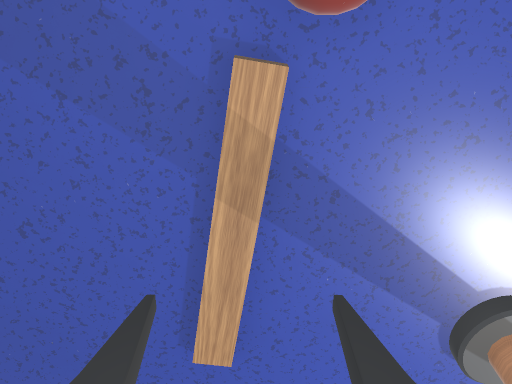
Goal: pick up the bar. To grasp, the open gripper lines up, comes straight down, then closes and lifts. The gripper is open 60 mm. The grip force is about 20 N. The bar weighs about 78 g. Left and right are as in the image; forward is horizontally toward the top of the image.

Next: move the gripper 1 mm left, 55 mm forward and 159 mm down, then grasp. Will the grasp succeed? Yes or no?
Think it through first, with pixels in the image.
Open fingertips: [197, 65] and [291, 67]
Their height above the table: 7 mm
Way in: clear.
The fingers overlap it by 7 mm from their tips.
Width at the pads: 34 mm
Once gripped, the pads press on it head-on.
Weight: about 78 g
Center of mass: [232, 235], 127 mm horizontally from the middle of where it's gripped
The pads can hold that.
Answer: Yes
